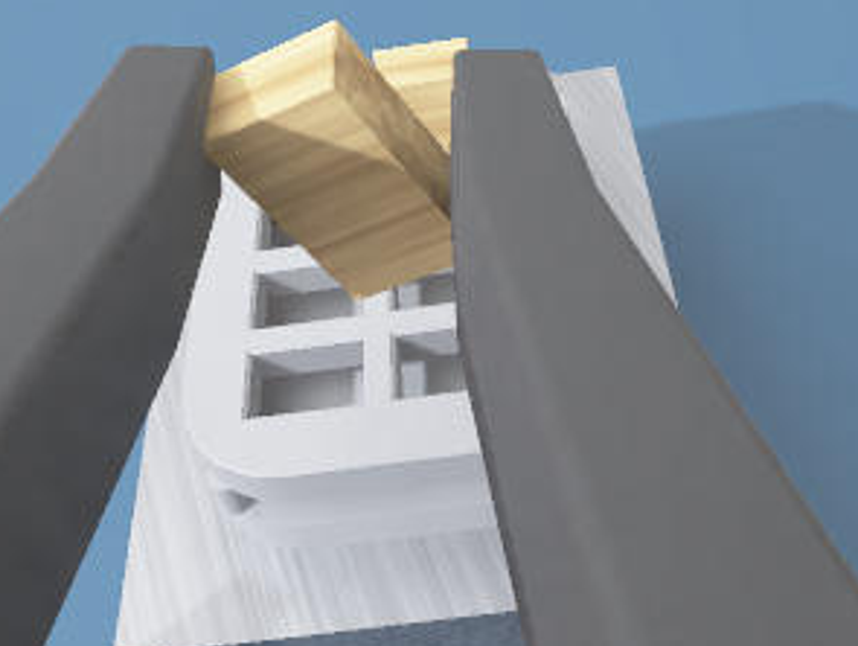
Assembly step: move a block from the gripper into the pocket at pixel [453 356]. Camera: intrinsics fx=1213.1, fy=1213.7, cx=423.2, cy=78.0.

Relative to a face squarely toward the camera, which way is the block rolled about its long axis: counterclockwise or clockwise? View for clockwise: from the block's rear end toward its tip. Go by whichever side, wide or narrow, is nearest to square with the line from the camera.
Clockwise
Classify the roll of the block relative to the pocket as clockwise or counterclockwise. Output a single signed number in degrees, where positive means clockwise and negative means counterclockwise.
2
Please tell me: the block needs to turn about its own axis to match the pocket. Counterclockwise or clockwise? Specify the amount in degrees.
2° counterclockwise
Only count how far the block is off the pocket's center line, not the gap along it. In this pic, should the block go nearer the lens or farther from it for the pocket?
Farther
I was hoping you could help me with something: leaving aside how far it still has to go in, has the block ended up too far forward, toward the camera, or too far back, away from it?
forward
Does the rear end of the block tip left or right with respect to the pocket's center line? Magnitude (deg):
21° left
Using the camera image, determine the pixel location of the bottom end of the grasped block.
(418, 245)
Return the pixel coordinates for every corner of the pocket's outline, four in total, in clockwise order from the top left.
(394, 333), (507, 317), (515, 380), (396, 396)
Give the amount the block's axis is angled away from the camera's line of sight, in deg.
47
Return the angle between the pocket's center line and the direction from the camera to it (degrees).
37
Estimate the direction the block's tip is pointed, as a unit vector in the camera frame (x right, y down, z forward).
[0.50, 0.62, 0.60]
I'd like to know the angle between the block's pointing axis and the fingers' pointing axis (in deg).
74
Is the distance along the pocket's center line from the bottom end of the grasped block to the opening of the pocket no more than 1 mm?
No
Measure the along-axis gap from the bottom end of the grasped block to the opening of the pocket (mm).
40.2
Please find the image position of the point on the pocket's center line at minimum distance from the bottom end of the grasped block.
(407, 154)
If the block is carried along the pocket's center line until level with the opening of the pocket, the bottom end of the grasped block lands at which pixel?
(465, 446)
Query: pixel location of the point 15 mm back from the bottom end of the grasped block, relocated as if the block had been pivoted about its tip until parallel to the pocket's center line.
(395, 148)
